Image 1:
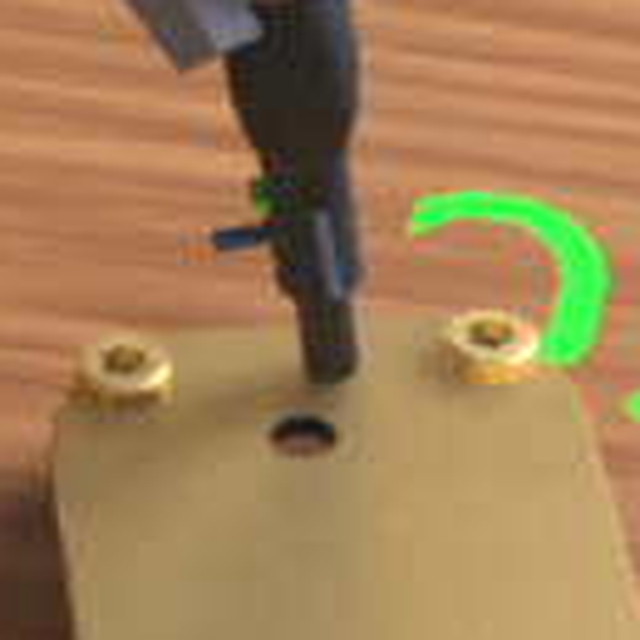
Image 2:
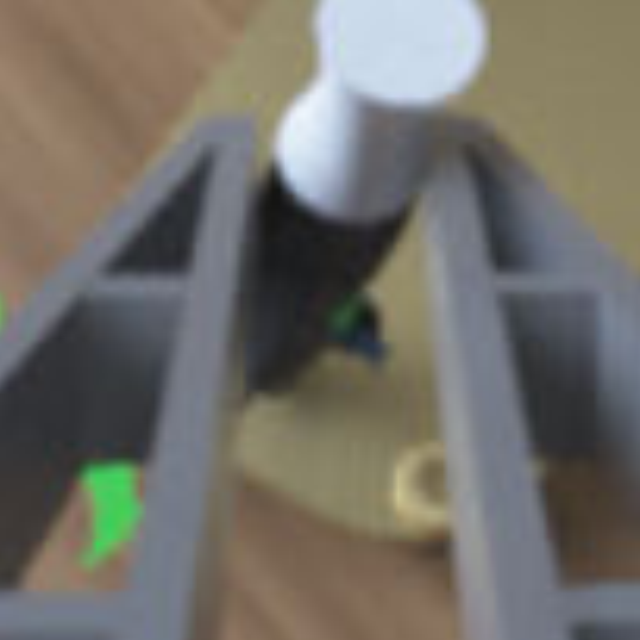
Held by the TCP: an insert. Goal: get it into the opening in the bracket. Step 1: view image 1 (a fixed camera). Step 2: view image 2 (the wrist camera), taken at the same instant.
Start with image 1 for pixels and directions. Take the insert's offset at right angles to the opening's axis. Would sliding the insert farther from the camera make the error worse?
Yes

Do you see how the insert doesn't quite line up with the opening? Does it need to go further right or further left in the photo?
It needs to go further left.

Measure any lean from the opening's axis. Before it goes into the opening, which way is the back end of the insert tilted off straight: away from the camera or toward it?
The back end is tilted 6.7° toward the camera.

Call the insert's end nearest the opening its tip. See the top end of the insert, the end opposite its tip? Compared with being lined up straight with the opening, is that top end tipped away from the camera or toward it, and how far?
Toward the camera, 6.7 degrees.

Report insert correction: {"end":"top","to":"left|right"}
{"end":"top","to":"right"}

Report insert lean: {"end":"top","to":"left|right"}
{"end":"top","to":"left"}

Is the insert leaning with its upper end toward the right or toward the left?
Its upper end is leaning toward the left.
